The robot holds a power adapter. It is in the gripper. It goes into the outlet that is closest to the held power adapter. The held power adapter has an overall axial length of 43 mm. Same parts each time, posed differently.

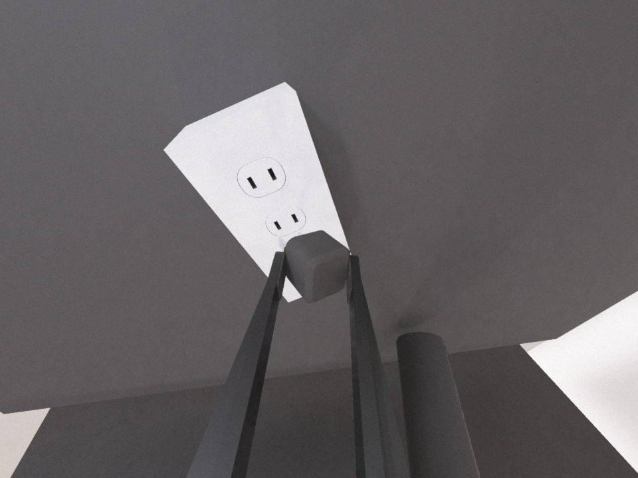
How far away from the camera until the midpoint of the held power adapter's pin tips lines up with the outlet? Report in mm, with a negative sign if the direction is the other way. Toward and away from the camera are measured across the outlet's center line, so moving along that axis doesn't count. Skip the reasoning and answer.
0.0

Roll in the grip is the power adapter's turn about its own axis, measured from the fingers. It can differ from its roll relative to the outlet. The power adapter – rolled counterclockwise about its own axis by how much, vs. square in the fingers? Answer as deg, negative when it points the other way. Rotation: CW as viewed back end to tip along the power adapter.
-2

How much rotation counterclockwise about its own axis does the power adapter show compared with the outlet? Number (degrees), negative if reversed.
-25

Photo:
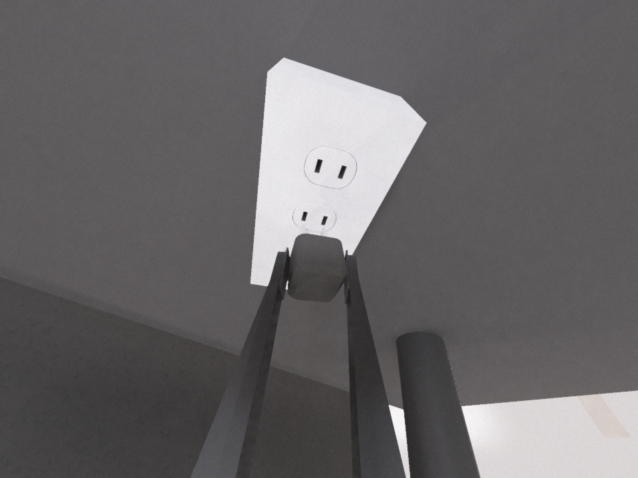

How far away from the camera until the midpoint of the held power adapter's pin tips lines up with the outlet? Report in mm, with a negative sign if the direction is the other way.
-4.4

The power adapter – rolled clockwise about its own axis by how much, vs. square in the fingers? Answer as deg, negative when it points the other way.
15

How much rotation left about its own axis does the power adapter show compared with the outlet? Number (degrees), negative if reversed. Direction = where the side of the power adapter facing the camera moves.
-1

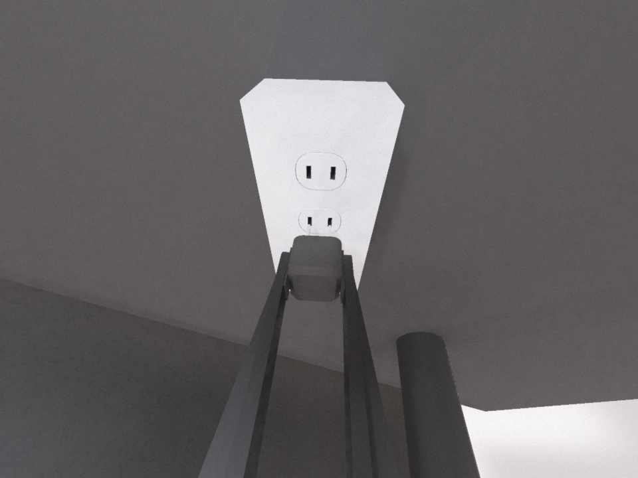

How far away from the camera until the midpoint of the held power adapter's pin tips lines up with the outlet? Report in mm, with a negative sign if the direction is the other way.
0.0

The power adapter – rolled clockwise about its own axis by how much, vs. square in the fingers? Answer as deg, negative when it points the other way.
0

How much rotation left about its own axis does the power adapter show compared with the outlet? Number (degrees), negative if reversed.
0

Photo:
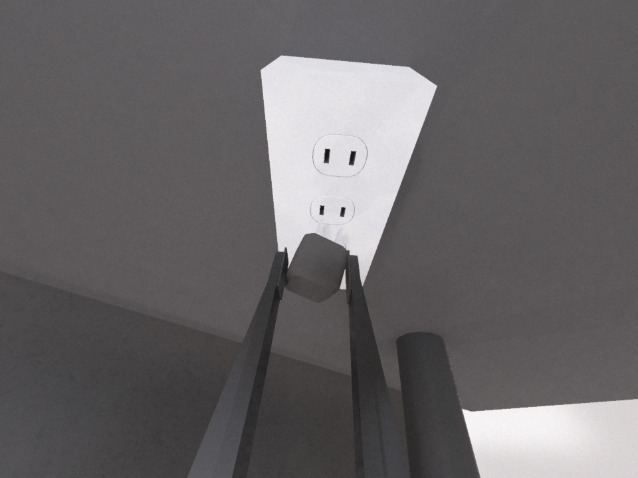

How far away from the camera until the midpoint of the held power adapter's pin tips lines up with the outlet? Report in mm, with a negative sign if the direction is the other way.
-5.4

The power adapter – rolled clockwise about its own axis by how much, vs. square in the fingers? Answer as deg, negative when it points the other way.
19

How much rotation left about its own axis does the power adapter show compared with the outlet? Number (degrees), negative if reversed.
-17

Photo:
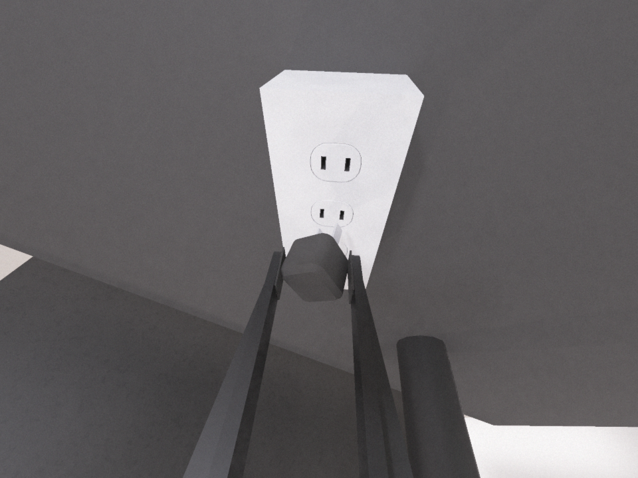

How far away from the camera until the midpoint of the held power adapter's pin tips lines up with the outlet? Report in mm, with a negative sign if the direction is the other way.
-3.0

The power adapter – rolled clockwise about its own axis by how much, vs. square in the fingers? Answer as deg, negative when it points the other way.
-31

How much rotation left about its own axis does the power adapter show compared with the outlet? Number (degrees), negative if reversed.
31

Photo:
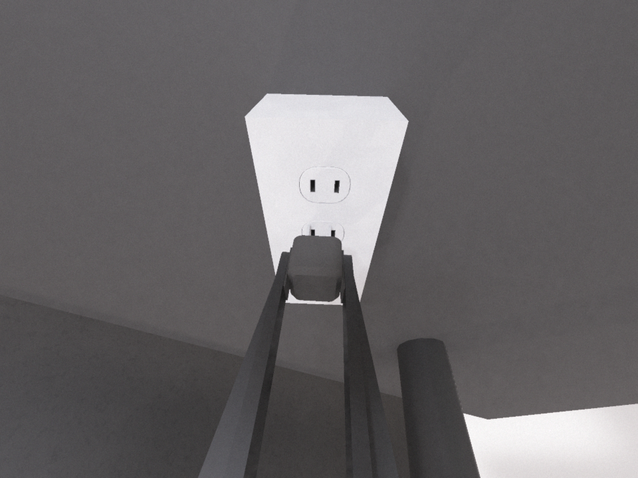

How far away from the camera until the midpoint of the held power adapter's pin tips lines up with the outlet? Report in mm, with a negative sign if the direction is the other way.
5.0

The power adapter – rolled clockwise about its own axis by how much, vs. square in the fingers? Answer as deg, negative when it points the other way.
0

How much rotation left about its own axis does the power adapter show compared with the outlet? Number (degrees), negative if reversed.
0

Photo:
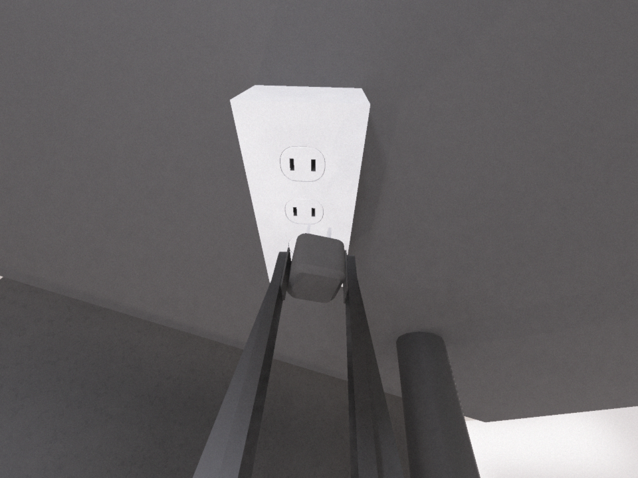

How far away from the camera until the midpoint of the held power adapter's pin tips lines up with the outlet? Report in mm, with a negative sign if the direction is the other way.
4.1

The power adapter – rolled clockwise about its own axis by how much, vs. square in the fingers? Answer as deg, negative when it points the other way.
13

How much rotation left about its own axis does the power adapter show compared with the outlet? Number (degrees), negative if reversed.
-13

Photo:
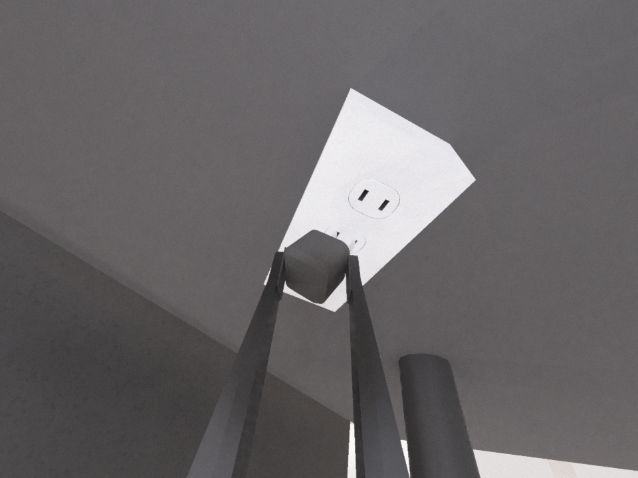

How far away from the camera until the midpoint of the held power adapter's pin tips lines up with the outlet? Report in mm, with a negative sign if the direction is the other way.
4.8

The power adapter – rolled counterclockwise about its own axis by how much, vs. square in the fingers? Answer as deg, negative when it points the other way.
-3

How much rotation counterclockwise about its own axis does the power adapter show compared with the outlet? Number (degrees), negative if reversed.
22
